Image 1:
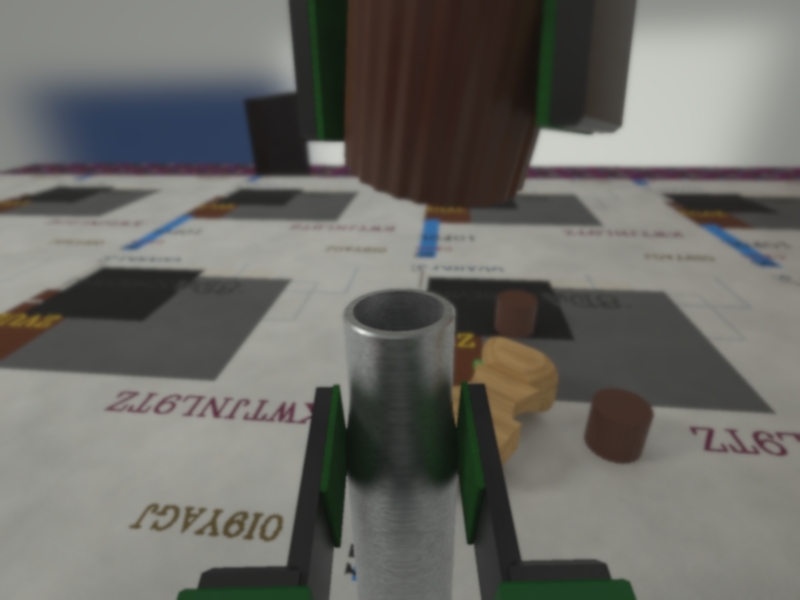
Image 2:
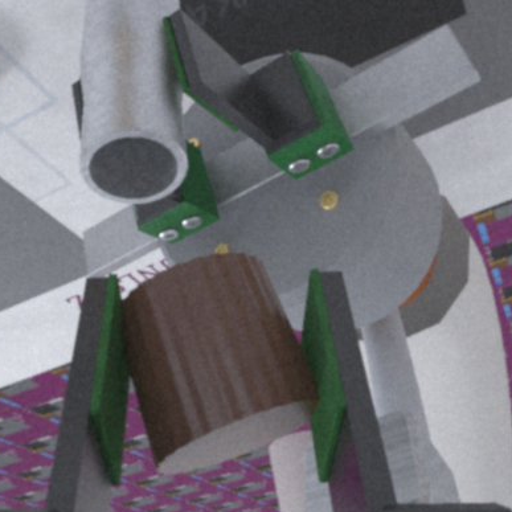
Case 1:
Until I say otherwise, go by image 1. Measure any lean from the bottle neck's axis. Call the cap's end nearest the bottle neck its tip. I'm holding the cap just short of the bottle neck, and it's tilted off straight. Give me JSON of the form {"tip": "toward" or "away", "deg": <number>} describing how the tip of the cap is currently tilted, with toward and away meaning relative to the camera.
{"tip": "away", "deg": 15}

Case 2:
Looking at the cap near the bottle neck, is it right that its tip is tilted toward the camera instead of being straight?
No

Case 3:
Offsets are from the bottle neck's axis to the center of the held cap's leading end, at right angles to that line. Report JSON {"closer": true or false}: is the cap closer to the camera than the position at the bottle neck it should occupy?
{"closer": true}

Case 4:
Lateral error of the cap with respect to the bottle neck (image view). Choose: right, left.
Right

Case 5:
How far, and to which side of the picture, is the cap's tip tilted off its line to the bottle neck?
8° to the left

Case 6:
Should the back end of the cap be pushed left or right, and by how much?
Left, 8°
